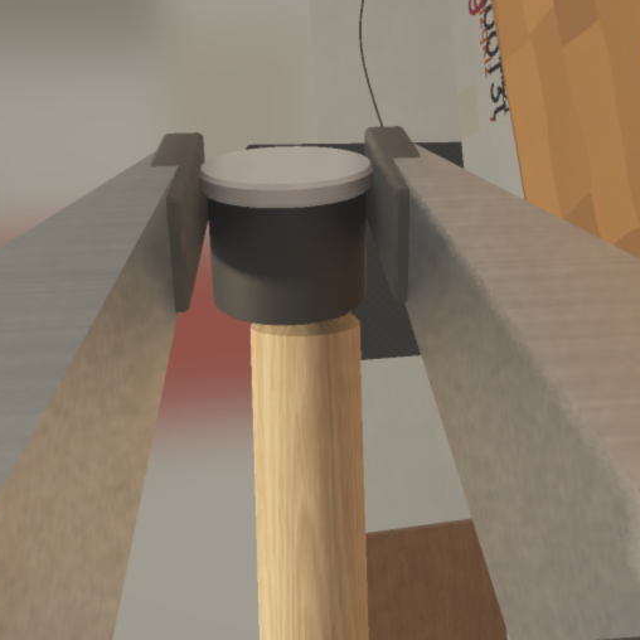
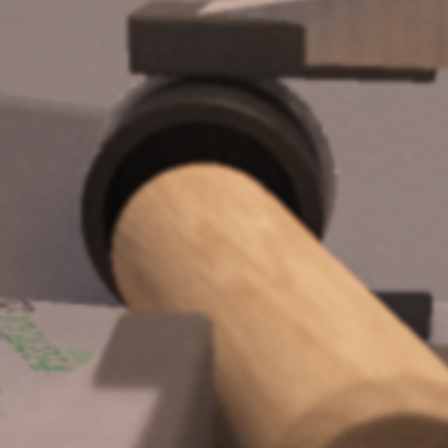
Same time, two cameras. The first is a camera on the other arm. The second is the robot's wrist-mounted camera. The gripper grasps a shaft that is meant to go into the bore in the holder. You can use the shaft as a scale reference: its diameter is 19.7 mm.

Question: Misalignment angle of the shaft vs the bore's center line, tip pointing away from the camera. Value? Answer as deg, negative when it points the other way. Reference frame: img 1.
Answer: 13

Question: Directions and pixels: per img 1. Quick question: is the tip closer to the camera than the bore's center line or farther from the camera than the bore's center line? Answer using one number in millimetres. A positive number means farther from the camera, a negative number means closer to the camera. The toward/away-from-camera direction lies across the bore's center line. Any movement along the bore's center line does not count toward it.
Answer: 0

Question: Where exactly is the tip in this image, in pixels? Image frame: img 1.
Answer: [305, 312]

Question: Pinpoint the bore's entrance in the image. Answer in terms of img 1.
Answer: [290, 294]

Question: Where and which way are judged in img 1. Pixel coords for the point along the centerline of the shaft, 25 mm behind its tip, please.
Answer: [308, 450]

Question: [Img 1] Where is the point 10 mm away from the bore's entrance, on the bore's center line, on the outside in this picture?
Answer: [291, 345]

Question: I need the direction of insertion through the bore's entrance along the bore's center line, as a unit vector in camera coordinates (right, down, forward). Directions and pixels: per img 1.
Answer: [-0.02, -0.97, -0.23]

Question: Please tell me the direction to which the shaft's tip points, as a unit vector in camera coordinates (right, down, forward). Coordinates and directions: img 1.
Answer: [-0.03, -1.00, -0.01]

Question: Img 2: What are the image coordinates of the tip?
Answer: [199, 249]

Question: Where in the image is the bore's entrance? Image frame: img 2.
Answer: [202, 220]

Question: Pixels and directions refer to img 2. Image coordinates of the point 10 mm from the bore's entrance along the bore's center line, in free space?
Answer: [196, 239]

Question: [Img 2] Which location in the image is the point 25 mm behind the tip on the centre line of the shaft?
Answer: [239, 304]

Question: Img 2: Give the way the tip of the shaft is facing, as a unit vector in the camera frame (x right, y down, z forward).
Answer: [-0.29, -0.30, 0.91]

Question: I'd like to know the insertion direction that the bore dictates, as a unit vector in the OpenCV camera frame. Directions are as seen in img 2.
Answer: [-0.07, -0.31, 0.95]

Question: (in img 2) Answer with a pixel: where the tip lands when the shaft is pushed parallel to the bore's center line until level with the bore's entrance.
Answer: [202, 242]

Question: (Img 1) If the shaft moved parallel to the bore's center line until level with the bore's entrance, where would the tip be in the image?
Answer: [304, 293]
